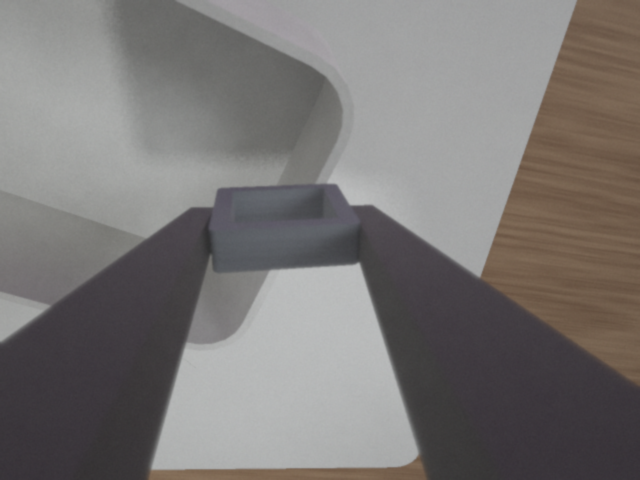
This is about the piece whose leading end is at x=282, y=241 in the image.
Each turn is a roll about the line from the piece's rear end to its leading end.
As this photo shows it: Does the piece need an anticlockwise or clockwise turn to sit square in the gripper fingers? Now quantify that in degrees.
3° clockwise

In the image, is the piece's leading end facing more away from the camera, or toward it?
Away
